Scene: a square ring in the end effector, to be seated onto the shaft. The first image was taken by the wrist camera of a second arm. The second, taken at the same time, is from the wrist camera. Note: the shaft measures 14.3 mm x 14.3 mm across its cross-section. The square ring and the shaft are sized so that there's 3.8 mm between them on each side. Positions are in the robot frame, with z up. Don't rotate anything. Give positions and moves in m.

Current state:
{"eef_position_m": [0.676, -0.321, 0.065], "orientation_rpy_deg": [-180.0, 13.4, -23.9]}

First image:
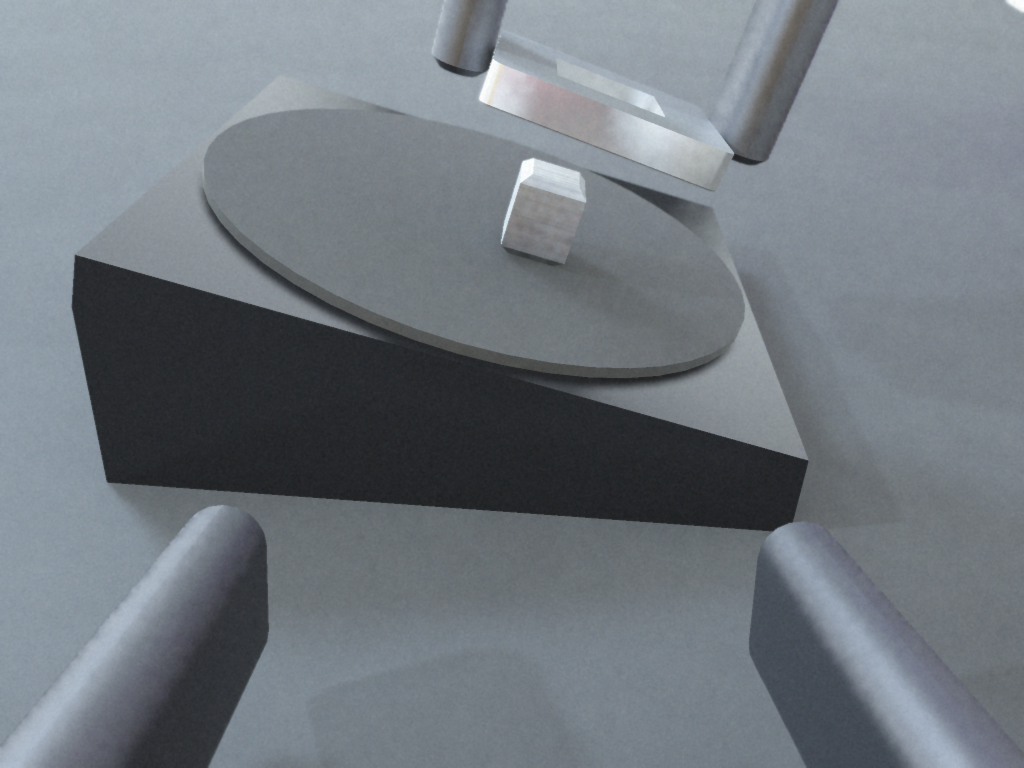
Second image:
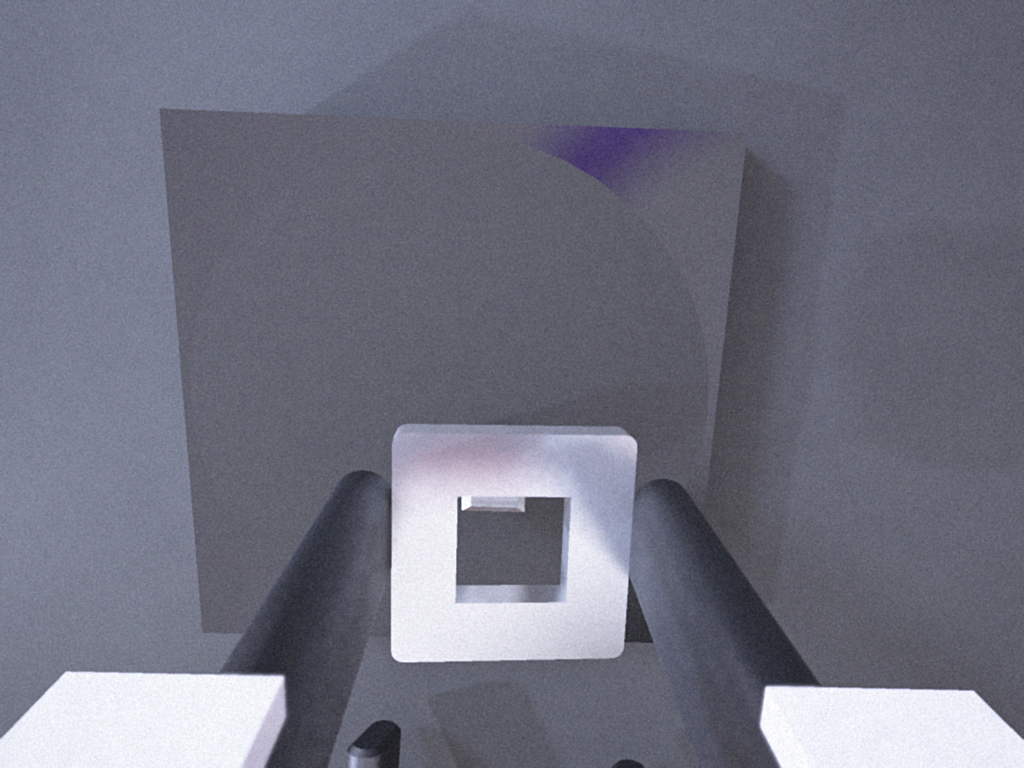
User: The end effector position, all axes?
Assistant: [0.676, -0.321, 0.065]
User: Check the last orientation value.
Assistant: [-180.0, 13.4, -23.9]
